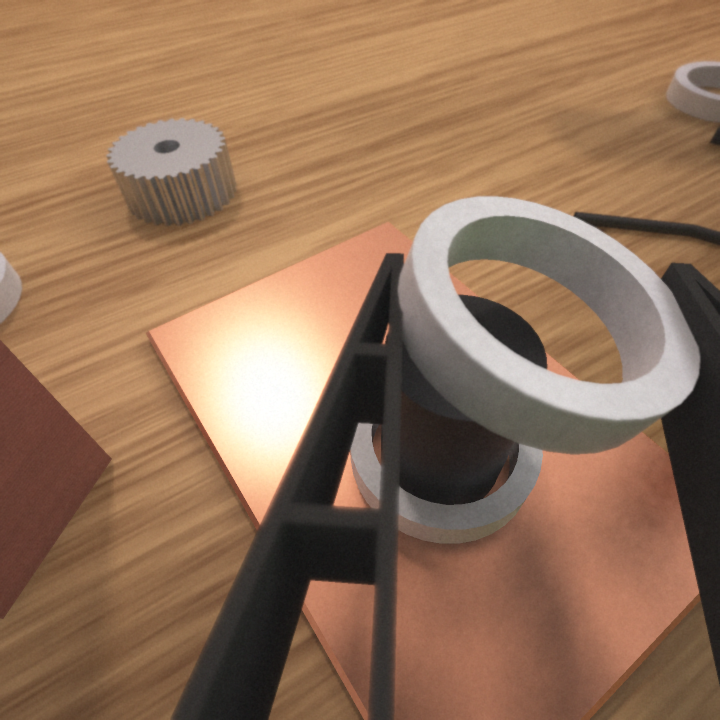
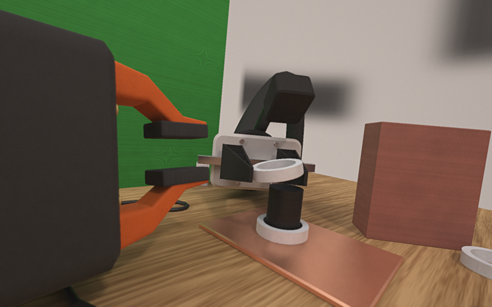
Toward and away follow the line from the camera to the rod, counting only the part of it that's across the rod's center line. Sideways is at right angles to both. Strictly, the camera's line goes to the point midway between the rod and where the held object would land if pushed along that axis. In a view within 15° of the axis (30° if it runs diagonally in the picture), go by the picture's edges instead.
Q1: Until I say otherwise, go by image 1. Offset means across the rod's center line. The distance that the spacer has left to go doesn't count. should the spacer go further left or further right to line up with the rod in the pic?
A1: further left
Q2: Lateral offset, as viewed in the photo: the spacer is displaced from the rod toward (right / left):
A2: Right
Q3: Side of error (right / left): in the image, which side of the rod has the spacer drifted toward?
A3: Right
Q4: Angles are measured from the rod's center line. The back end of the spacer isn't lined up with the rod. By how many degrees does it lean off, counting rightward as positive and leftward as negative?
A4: +13°
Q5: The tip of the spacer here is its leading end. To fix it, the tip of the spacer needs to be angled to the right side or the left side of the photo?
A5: It needs to be angled to the right side.
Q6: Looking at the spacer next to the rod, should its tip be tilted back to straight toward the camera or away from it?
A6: Its tip should be tilted back away from the camera.
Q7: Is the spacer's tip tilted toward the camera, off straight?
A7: Yes.
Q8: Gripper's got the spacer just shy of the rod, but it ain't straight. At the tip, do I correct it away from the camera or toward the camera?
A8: Away
